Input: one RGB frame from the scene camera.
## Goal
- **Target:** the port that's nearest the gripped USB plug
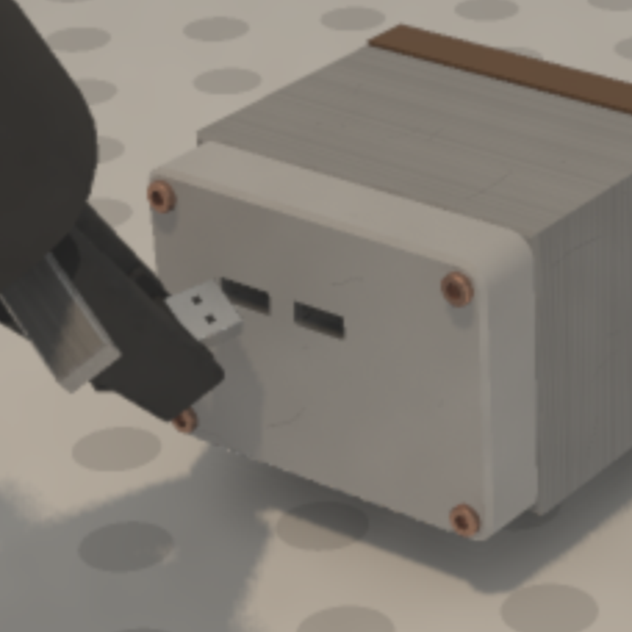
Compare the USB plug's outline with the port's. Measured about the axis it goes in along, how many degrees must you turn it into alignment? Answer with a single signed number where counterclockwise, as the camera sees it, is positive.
+23.9 degrees
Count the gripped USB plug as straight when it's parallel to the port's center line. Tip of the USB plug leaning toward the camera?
Yes
